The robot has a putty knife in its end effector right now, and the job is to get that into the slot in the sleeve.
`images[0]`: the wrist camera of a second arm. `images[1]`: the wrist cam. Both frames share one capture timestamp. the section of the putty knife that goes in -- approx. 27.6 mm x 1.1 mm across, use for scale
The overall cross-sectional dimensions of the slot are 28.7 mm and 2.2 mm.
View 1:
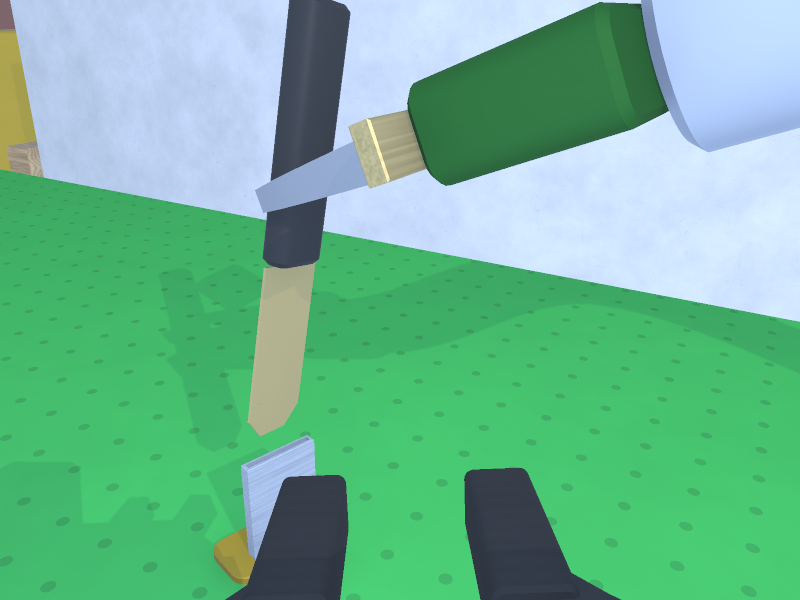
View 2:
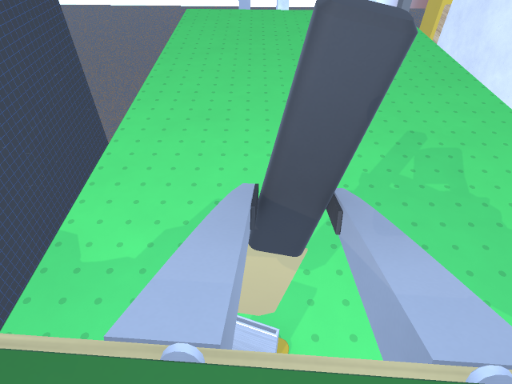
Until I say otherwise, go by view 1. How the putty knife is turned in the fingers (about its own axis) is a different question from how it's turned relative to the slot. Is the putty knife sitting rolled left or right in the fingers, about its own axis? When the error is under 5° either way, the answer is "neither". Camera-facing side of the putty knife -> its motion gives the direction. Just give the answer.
neither
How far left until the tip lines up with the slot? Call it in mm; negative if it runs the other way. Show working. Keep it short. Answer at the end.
Tip at (271, 430), slot at (278, 451)
Gap along the axis ≈ 11.8 mm
Pushed straight in, it lands at (273, 455)
Its miss has a component of 5.3 px left
Scale that way ≈ 2.57 px/mm
Offset = 5.3 / 2.57 = 2.1 mm
Answer: -2.1
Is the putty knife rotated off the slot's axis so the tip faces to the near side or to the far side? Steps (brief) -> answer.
If it were straight, the putty knife would be seen about 56° from end-on
It's seen about 62° from end-on
Its back end leans 62 - 56 = 6° to the far side, so its tip points to the near side
Answer: near side
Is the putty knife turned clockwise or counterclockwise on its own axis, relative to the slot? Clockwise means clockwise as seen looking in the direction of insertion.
counterclockwise
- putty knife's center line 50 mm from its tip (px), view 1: (285, 308)
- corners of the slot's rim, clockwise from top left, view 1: (245, 465), (306, 436), (309, 439), (248, 467)
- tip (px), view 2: (246, 313)
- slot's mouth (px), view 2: (252, 323)
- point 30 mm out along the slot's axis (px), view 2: (252, 296)
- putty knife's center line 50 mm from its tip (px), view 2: (265, 266)
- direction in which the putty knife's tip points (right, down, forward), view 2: [-0.19, 0.68, 0.71]
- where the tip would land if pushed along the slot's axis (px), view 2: (247, 323)
